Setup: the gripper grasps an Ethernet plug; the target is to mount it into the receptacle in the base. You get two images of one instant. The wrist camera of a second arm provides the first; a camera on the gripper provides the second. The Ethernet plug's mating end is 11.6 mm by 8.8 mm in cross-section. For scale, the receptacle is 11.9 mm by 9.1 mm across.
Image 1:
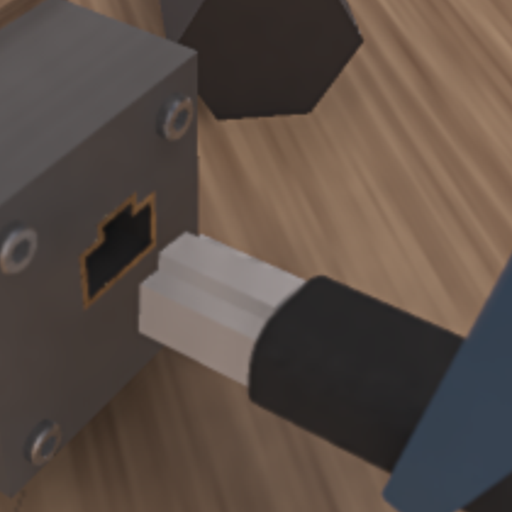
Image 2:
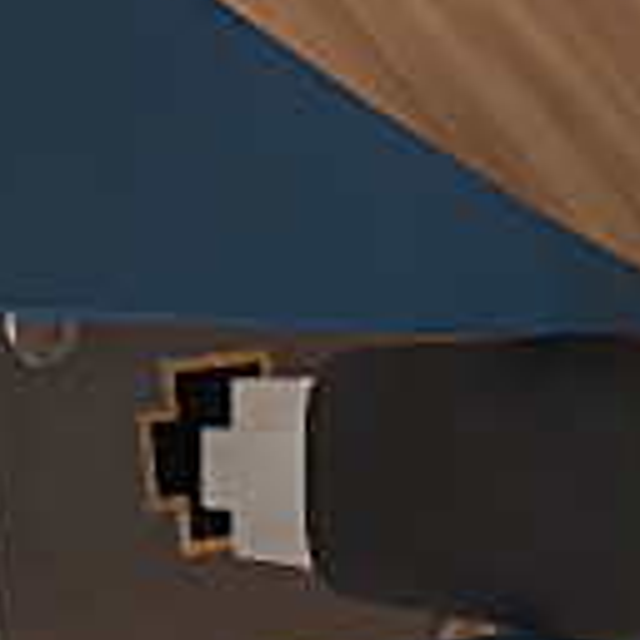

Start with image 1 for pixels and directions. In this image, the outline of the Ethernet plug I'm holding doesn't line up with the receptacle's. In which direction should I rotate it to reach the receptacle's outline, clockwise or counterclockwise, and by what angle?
Counterclockwise, 6.8°.
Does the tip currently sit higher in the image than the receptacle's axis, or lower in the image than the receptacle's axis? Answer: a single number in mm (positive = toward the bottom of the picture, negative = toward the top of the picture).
1
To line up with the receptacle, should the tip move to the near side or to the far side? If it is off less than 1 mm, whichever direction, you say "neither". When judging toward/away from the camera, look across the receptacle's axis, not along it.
neither
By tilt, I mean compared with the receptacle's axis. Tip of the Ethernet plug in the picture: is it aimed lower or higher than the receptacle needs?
lower
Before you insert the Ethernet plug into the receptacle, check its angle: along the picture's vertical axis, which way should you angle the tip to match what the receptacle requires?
Up
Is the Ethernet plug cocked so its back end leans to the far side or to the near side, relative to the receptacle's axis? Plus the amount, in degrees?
Far side, 0.1 degrees
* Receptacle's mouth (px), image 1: (119, 250)
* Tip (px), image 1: (168, 281)
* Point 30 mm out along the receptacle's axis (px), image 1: (346, 366)
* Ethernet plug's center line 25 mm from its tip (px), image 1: (369, 376)
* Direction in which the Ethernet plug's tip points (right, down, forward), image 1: [-0.80, -0.36, 0.47]
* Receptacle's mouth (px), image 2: (225, 451)
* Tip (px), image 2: (274, 467)
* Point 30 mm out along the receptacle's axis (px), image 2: (449, 472)
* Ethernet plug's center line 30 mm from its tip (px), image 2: (517, 481)
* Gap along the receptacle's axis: 8 mm
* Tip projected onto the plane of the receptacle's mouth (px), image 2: (225, 462)
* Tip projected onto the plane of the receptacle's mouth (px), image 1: (115, 253)
